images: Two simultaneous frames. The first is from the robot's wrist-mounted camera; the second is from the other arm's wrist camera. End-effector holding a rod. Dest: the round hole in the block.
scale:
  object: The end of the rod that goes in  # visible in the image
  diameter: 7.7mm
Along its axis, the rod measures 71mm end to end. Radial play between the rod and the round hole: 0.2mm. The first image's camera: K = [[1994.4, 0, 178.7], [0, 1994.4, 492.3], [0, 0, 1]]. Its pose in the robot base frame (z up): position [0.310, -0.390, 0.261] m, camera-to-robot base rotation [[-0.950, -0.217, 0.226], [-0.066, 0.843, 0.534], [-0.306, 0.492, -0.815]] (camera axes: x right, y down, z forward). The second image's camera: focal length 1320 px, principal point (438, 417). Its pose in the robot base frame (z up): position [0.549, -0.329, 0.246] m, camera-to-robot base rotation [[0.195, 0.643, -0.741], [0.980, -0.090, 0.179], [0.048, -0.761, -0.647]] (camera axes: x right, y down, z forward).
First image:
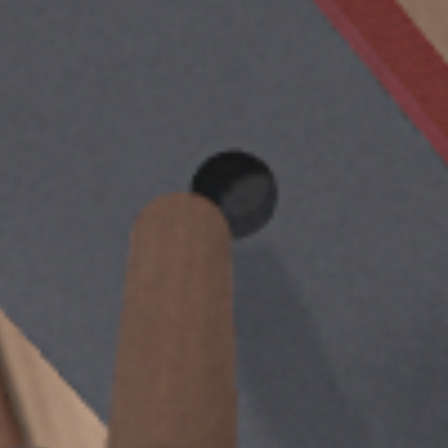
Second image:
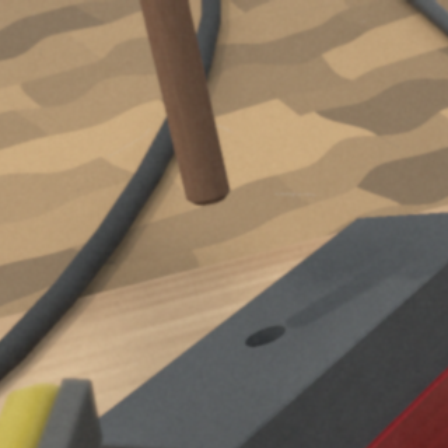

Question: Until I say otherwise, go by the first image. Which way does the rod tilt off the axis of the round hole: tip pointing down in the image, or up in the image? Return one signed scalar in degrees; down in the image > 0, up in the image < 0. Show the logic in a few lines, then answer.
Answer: Tip at (180, 237)
30 mm back along its center line: (175, 376)
If it were straight, that would be at (177, 305)
The difference has a component of 72.4 px down in the image
At about 15.57 px/mm, that's 72.4 / 15.57 = 4.6 mm
Its back end leans asin(4.6 / 30) = 9° that way, so its tip points up in the image
Final answer: -9
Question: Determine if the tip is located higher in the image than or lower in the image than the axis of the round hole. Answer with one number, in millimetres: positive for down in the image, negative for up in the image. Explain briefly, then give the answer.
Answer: Tip at (180, 237), round hole at (233, 195)
Gap along the axis ≈ 28.6 mm
Pushed straight in, it lands at (183, 192)
Its miss has a component of 2.8 px up in the image
Scale that way ≈ 11.02 px/mm
Offset = 2.8 / 11.02 = 0.3 mm
Final answer: -0.3
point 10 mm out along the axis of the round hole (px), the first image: (235, 209)
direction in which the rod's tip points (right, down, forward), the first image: [0.01, -0.41, 0.91]
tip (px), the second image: (209, 200)
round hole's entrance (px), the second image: (265, 336)
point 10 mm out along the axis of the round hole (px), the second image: (246, 288)
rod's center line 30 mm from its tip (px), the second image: (169, 23)
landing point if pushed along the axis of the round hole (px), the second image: (267, 344)
